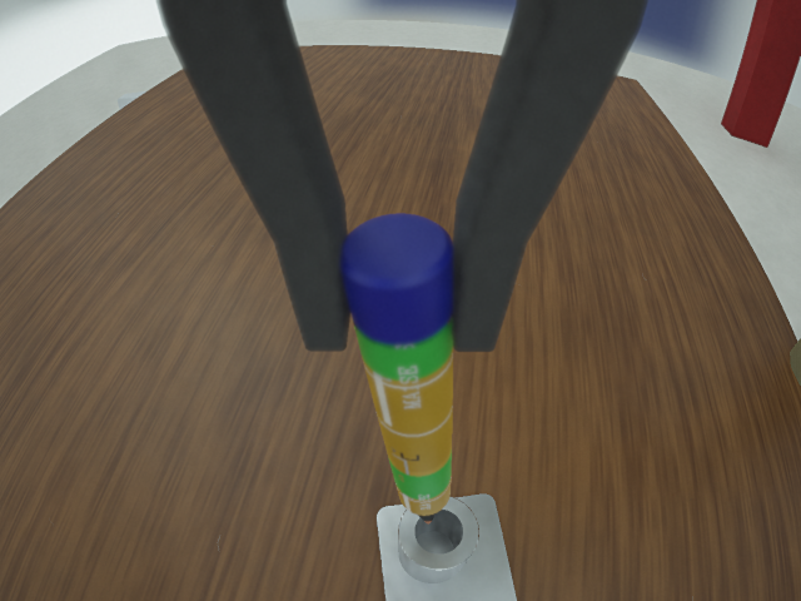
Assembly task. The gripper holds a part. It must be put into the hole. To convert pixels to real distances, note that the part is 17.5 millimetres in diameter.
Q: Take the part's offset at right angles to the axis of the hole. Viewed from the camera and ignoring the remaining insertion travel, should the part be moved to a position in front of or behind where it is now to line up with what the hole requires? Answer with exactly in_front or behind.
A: in_front
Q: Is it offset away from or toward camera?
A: Away
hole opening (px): (439, 531)
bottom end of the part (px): (428, 522)
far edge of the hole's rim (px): (444, 509)
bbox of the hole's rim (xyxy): [414, 509, 463, 554]
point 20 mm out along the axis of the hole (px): (443, 518)
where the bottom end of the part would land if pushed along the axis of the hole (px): (428, 523)
